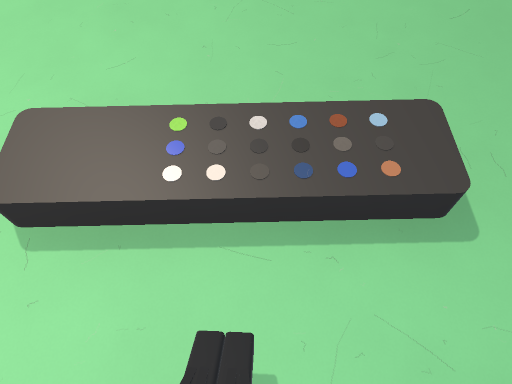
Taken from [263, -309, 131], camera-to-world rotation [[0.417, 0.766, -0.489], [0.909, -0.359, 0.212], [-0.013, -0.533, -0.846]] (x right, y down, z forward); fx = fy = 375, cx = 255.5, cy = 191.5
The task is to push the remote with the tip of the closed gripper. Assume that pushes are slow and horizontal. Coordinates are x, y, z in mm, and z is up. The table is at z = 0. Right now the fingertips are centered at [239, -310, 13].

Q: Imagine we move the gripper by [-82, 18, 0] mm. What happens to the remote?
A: It slides, and turns clockwise by about 20° (seen from above).

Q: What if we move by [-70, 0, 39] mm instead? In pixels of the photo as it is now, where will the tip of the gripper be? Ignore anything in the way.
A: [126, 91]
